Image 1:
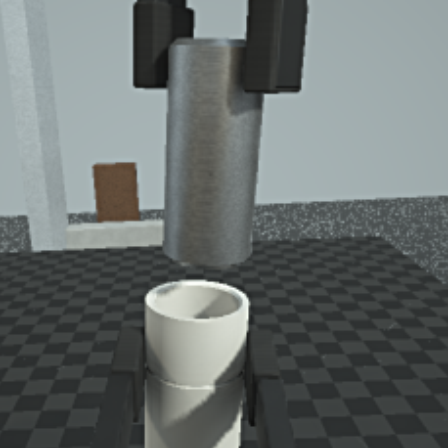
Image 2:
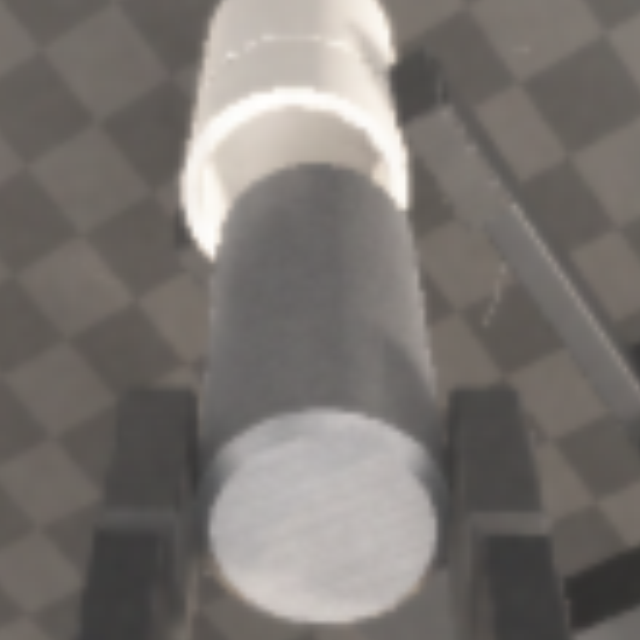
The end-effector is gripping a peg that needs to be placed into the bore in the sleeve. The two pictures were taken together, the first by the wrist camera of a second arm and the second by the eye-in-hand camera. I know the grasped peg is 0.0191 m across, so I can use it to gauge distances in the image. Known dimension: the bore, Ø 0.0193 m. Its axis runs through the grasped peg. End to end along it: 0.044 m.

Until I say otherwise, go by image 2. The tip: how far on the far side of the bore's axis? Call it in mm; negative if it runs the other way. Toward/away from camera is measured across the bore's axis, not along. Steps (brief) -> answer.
Image 2: tip at [314, 245], bore at [294, 193]
Image 1: tip at [206, 256], bore at [197, 299]
Let g be the gap along the axis, d the offset away from image 2's camera, and s the offset to the right in image 2
s ≈ 2.1 mm
In image 2 it looks 5.0 mm out along the axis: 0.44 g + 0.9 d - 0.01 s = 5.0
In image 1 it looks 9.3 mm out along the axis: 0.92 g - 0.33 d - 0.21 s = 9.3
Solving: g = 10.7 mm, d = 0.3 mm
Answer: 0.3

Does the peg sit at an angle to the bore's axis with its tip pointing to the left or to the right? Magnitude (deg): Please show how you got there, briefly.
Tip at [314, 245]
30 mm back along its center line: [319, 421]
If it were straight, that would be at [313, 421]
The difference has a component of 5.9 px to the right
At about 12.45 px/mm, that's 5.9 / 12.45 = 0.5 mm
Its rear end leans asin(0.5 / 30) = 1° that way, so its tip points to the left
Answer: 1 deg left

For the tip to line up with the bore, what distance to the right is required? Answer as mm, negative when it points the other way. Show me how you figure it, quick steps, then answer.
Tip at [314, 245], bore at [294, 193]
Gap along the axis ≈ 10.7 mm
Pushed straight in, it lands at [314, 196]
Its miss has a component of 20.2 px to the right
Scale that way ≈ 9.63 px/mm
Offset = 20.2 / 9.63 = 2.1 mm
Answer: -2.1
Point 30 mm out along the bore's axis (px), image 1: [202, 167]
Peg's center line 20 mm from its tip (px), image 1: [211, 165]
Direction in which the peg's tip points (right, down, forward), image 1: [-0.04, 0.95, 0.31]
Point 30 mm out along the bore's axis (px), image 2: [290, 346]
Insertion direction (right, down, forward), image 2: [0.05, -0.40, 0.92]
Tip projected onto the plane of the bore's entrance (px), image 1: [204, 301]

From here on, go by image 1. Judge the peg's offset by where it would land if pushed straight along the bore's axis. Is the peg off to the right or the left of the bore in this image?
The right
